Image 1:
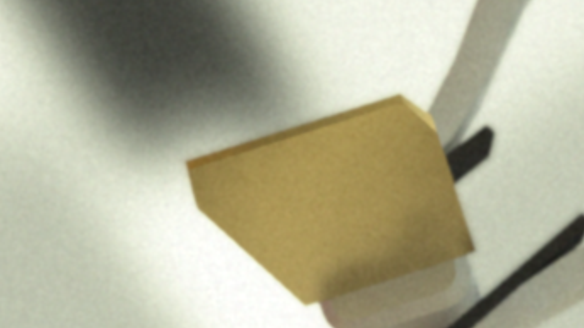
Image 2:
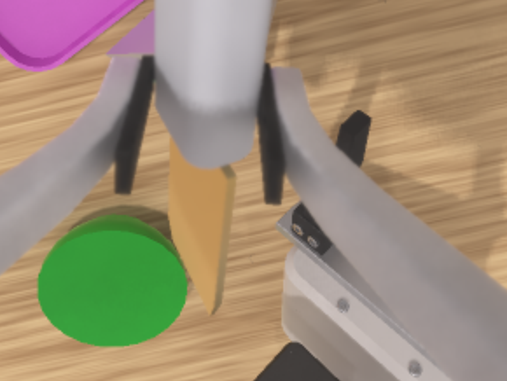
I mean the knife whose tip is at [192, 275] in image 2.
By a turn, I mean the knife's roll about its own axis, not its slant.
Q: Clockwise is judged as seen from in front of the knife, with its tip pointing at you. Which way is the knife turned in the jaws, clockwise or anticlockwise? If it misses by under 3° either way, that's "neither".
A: clockwise
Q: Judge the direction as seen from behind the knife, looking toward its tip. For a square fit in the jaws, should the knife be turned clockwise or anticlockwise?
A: clockwise
